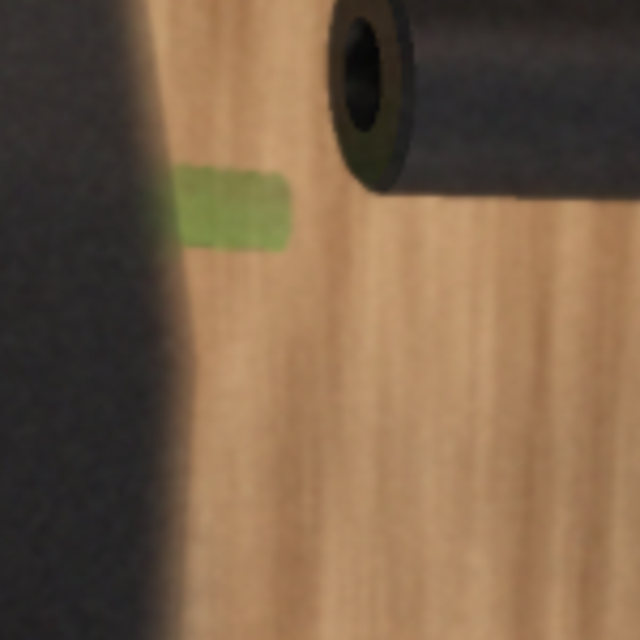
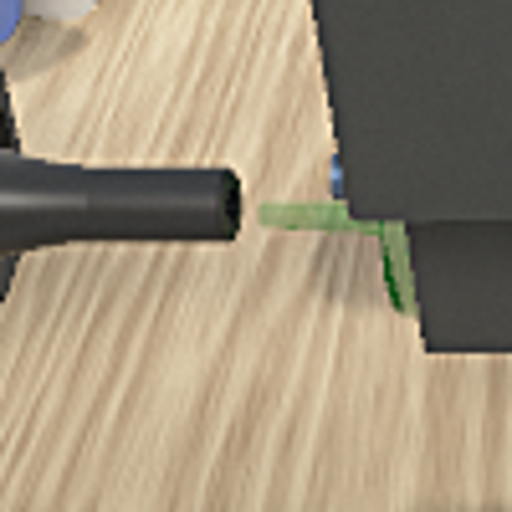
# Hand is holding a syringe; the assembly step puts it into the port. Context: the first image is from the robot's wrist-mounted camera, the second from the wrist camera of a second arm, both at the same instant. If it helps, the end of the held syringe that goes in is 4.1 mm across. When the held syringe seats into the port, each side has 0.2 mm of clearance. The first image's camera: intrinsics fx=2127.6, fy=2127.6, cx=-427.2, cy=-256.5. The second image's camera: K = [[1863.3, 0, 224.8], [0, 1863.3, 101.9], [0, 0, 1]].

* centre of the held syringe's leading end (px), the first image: (280, 212)
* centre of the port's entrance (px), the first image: (361, 74)
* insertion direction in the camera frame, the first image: [1.00, 0.02, -0.03]
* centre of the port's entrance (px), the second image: (231, 205)
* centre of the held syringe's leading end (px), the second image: (262, 214)
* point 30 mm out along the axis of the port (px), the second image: (479, 208)
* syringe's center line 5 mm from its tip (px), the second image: (300, 215)
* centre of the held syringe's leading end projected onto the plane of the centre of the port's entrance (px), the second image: (260, 214)
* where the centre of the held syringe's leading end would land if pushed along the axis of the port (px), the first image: (285, 212)

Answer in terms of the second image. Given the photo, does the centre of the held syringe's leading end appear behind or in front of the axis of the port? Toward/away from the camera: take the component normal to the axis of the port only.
behind

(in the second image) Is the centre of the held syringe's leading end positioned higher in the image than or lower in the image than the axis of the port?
lower
